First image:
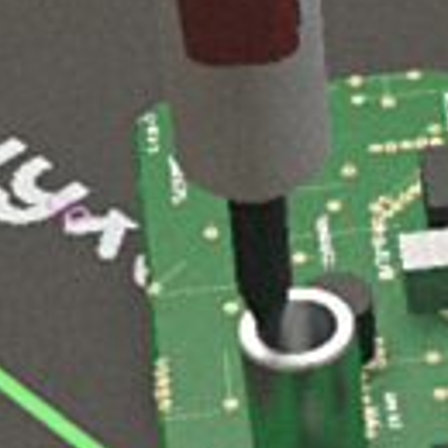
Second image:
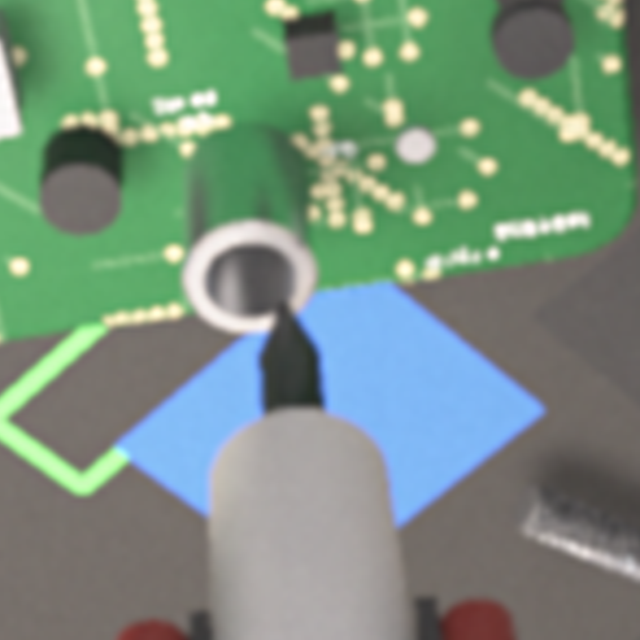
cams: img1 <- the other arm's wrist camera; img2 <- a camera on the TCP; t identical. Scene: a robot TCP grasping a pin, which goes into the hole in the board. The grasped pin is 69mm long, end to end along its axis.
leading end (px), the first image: (270, 346)
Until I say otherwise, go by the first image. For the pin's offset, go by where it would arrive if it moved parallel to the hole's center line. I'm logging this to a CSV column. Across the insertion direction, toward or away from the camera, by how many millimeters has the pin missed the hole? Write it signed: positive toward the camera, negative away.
2
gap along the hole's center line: 0 mm
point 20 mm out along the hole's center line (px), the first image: (276, 161)
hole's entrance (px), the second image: (250, 281)
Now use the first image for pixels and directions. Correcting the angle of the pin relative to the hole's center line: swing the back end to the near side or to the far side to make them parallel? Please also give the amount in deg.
1 deg to the far side
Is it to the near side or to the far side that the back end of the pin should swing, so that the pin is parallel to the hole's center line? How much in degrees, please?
1 deg to the far side
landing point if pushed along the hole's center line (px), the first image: (270, 347)
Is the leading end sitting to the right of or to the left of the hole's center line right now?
left
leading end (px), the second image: (285, 303)
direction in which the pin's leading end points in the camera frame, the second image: [-0.05, -0.48, 0.87]
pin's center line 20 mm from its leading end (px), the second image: (296, 451)
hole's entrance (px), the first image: (296, 326)
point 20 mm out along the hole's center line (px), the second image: (257, 433)
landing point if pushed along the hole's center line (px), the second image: (284, 302)
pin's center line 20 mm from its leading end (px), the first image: (255, 182)
